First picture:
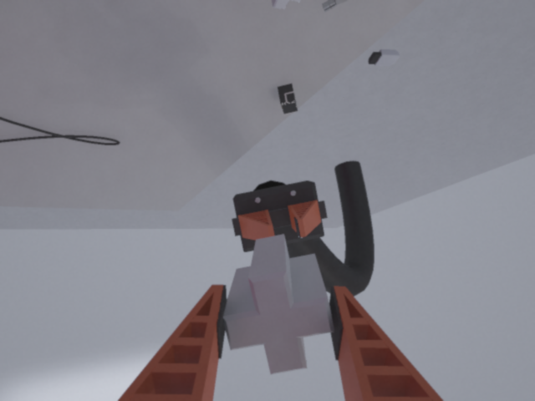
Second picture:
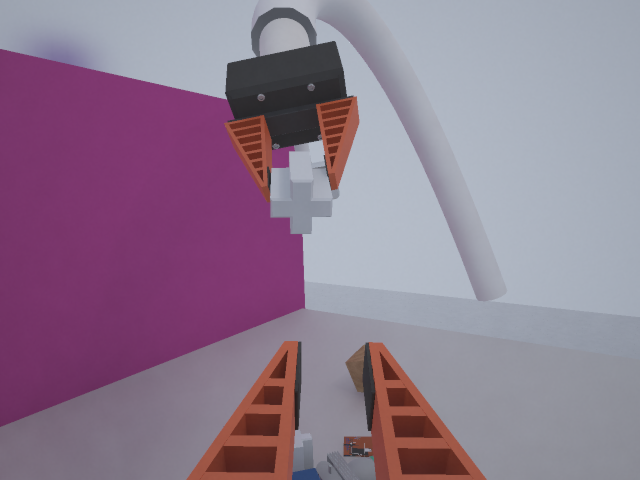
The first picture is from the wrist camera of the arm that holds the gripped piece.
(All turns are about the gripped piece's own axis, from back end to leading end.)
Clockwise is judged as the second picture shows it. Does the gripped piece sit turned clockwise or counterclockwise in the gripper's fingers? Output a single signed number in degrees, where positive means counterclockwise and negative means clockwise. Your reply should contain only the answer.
-13
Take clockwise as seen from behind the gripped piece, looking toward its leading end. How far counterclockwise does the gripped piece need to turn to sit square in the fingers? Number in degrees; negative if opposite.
-13
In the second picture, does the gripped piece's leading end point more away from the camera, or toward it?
Toward
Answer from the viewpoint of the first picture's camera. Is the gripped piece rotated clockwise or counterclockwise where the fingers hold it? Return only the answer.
Counterclockwise
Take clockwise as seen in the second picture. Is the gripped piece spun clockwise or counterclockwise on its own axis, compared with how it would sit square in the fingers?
Clockwise
